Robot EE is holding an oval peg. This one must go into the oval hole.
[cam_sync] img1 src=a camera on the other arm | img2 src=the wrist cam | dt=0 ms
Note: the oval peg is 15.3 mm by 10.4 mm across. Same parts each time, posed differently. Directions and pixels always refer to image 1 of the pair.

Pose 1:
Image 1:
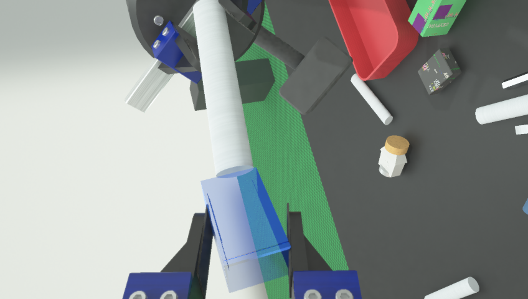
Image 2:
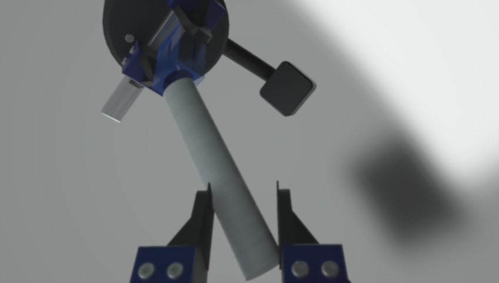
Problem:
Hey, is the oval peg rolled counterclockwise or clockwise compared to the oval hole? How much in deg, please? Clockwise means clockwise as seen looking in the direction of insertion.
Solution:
20° clockwise
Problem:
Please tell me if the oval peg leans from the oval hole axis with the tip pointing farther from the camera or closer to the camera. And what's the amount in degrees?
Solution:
22° farther
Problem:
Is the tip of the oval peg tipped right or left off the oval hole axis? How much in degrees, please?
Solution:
10° left
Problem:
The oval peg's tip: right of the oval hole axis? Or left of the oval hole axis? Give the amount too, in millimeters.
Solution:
3.6 mm right
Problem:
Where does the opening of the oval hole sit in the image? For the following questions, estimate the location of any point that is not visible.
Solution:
(230, 188)
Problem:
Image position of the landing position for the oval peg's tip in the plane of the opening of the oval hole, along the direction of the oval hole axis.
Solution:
(241, 189)

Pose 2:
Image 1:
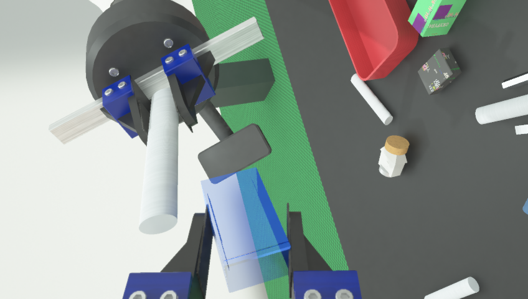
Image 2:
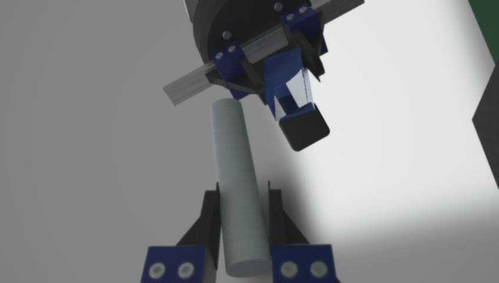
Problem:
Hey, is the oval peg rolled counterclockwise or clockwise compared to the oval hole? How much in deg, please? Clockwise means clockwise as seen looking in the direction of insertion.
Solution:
19° clockwise
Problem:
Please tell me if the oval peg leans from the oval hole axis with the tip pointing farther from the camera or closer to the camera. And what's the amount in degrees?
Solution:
1° closer
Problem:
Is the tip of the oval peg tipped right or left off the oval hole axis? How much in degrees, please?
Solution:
9° left
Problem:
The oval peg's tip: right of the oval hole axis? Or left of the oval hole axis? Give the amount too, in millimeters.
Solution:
28.8 mm left
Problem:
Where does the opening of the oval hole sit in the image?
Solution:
(230, 188)
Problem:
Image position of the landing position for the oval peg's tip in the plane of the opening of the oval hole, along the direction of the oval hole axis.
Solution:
(159, 229)

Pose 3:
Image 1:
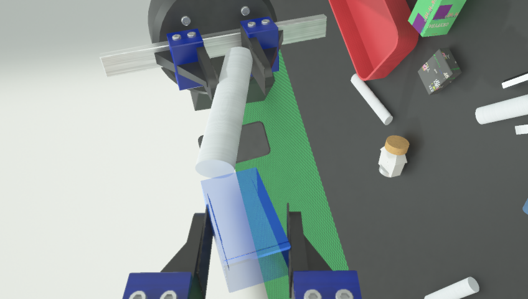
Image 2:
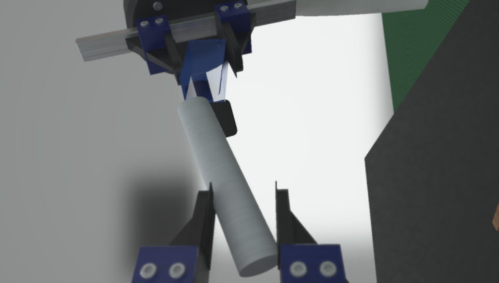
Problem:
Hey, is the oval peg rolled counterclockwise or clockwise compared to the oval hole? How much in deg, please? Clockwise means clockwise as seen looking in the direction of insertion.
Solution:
0°
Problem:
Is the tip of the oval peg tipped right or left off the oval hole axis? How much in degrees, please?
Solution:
21° left
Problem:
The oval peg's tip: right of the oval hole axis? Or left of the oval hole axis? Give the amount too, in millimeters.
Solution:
3.3 mm left
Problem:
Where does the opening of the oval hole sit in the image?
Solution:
(230, 188)
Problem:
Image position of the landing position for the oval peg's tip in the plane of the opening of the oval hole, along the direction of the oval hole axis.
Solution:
(221, 190)
